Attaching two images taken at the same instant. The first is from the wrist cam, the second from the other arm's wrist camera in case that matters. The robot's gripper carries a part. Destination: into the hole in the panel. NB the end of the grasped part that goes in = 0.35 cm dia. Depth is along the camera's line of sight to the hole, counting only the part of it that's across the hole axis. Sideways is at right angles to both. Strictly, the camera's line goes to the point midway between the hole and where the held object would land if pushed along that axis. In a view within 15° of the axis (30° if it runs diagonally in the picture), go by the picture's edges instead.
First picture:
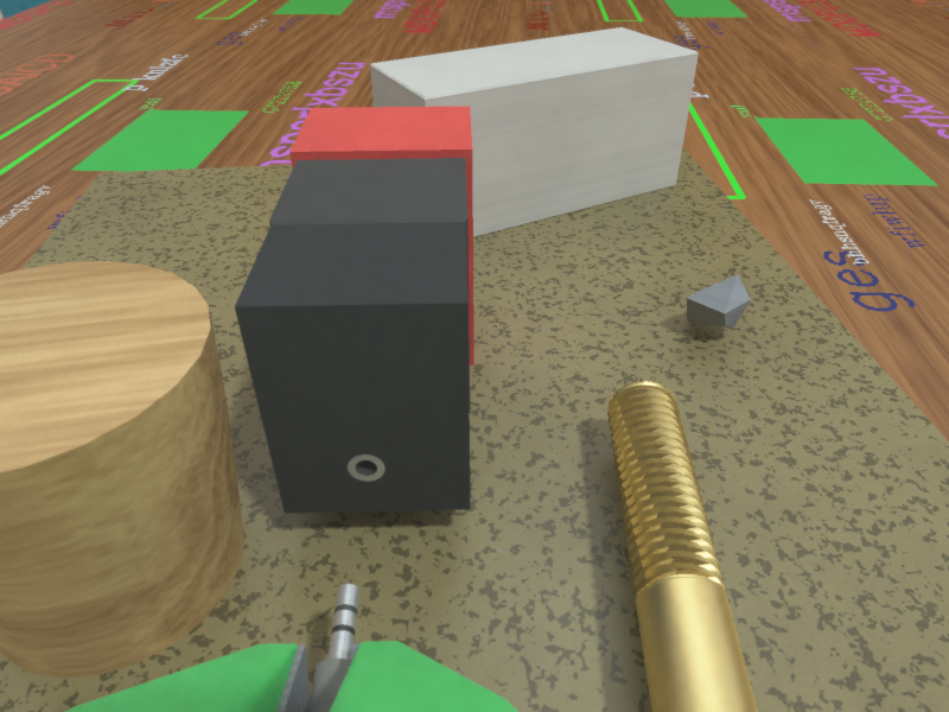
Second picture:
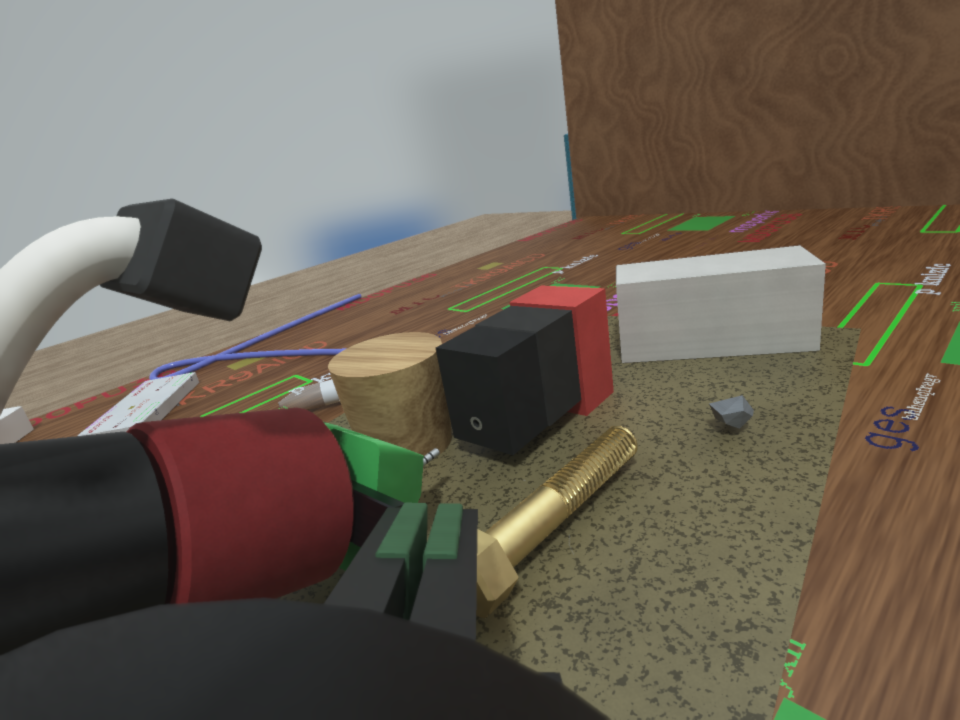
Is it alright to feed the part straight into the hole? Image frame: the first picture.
Yes. It's lined up and straight, so push it straight in.
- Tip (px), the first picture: (349, 587)
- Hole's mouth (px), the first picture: (366, 468)
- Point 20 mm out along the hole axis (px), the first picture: (354, 553)
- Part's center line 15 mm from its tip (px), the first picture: (337, 676)
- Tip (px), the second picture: (437, 451)
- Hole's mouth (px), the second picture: (476, 423)
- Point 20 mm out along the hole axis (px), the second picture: (447, 443)
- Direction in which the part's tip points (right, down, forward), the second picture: [0.63, -0.38, 0.67]
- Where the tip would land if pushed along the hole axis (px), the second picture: (476, 423)
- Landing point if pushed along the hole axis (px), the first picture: (365, 468)
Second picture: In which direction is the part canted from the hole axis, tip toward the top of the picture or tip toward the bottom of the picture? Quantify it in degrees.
0 degrees
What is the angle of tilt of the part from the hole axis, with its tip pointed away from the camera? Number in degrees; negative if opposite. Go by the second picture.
0
